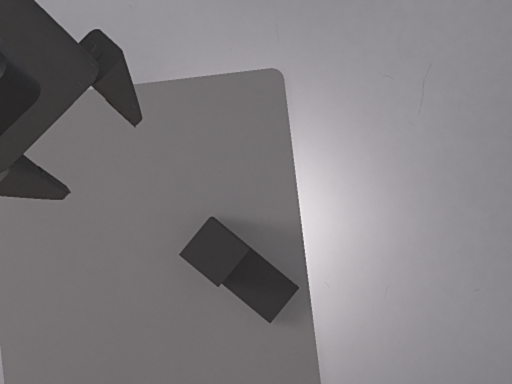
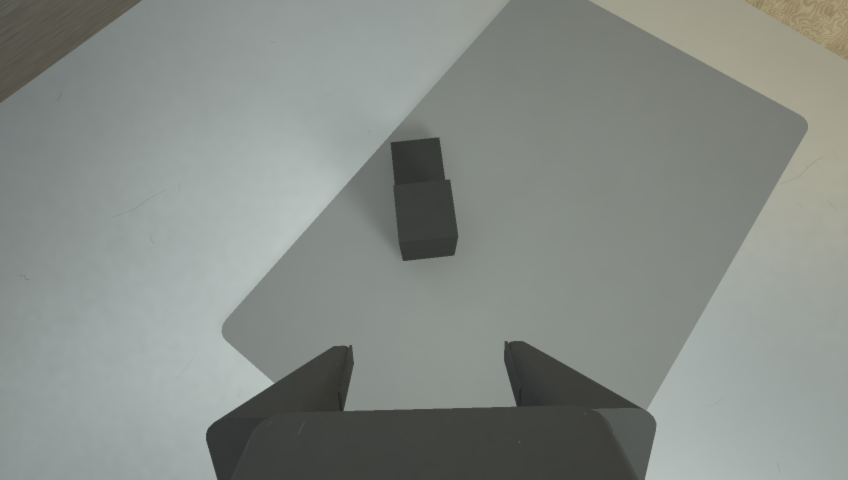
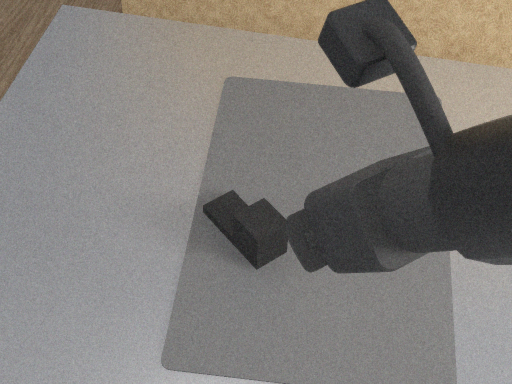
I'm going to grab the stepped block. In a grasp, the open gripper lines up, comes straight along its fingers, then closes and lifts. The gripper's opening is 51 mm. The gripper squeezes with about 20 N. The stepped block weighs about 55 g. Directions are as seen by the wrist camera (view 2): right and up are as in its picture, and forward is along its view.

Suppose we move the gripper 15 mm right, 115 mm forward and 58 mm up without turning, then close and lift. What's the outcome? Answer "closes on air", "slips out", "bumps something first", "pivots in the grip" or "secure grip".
bumps something first

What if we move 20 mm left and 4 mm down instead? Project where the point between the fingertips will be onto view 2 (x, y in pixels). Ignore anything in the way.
(368, 363)

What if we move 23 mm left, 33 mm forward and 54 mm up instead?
(371, 200)

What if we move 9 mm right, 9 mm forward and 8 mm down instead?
(454, 369)

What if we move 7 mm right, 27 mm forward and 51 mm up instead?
(445, 206)
